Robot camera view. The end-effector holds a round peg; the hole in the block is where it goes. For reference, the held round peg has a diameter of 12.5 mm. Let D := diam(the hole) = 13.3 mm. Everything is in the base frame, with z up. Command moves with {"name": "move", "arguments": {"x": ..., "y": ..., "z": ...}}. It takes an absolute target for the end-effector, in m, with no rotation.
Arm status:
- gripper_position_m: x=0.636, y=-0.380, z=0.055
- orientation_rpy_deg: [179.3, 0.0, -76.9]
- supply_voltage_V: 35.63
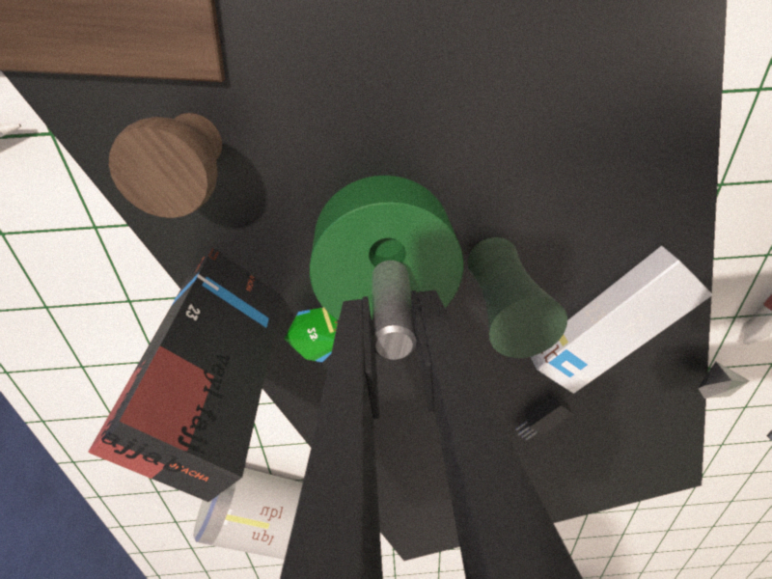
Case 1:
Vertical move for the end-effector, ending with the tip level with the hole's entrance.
{"name": "move", "arguments": {"x": 0.636, "y": -0.380, "z": 0.048}}
